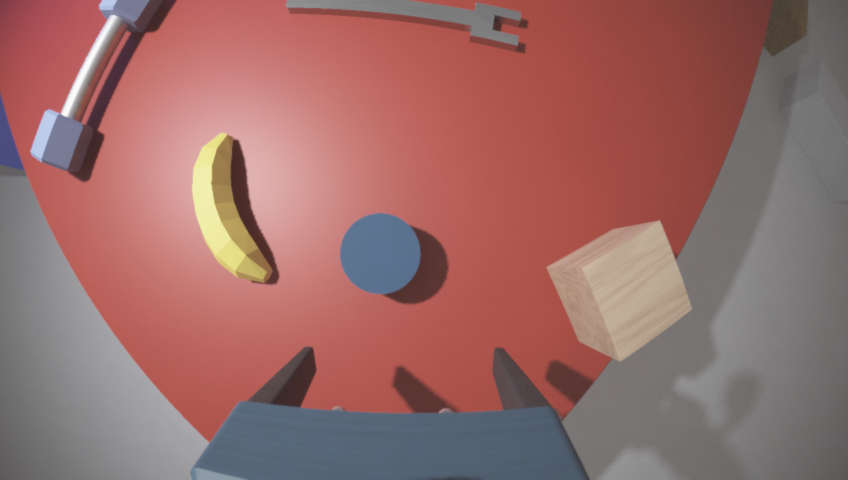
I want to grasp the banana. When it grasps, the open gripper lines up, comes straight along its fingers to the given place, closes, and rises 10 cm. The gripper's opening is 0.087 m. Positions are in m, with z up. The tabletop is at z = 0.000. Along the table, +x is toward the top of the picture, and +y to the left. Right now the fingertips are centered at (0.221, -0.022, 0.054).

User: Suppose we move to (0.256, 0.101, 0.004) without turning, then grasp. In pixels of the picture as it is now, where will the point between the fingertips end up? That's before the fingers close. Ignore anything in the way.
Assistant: (225, 279)

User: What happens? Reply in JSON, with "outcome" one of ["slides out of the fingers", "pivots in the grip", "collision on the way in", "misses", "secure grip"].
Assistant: {"outcome": "slides out of the fingers"}
